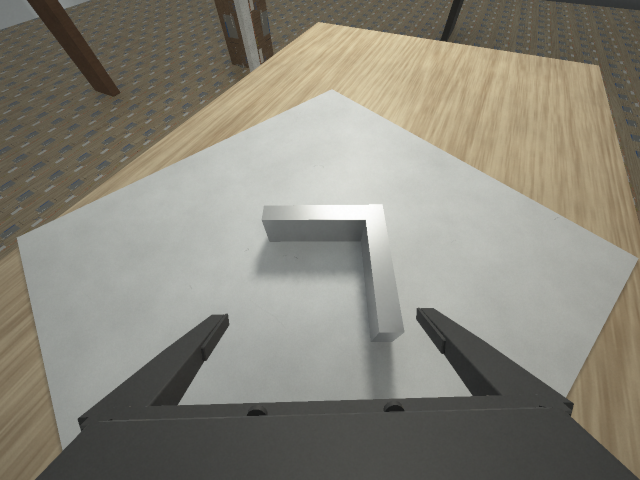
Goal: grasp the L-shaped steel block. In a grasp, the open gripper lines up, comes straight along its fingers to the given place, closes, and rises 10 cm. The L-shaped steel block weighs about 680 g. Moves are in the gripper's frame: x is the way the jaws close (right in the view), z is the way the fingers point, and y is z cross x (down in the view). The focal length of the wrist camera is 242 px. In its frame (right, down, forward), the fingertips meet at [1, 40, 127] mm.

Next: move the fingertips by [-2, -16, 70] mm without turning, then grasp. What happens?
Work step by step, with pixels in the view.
Open fingertips: [255, 253] and [379, 249]
Their height above the table: 17 mm
Way in: a finger hits the L-shaped steel block at [388, 262].
Answer: A finger hits the L-shaped steel block on the way in.

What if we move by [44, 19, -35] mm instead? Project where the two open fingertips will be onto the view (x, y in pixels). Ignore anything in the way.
[313, 406] and [559, 398]

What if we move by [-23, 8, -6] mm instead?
[181, 341] and [374, 335]

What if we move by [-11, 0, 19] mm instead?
[222, 302] and [384, 297]

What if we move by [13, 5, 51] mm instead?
[272, 287] and [405, 283]
